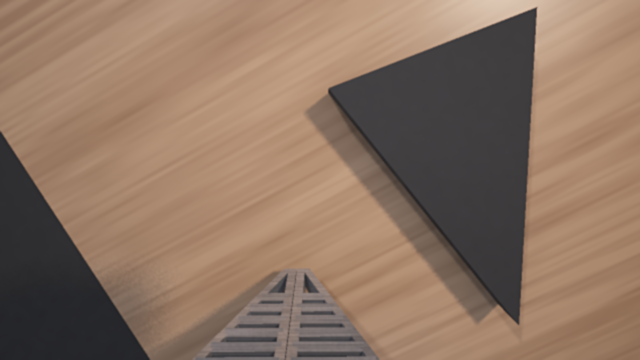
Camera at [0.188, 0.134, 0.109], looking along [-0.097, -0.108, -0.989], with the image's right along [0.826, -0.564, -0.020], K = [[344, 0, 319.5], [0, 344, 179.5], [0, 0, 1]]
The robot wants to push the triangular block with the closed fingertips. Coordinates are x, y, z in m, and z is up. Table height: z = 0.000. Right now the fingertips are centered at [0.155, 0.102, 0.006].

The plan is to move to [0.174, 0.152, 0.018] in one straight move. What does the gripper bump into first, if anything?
Nothing
